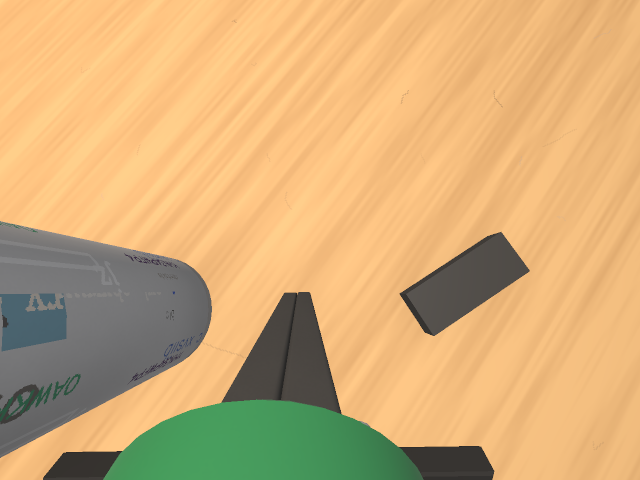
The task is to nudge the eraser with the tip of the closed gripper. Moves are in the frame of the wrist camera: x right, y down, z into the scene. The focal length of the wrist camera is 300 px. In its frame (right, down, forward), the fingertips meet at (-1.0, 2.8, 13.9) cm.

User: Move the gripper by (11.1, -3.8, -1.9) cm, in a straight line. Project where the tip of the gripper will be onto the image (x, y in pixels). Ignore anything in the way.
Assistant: (573, 214)

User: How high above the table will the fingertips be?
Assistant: 3.1 cm

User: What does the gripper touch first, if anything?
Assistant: Nothing

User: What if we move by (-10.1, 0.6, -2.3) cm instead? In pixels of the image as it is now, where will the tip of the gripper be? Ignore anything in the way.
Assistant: (32, 326)

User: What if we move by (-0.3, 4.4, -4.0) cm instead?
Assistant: (280, 456)
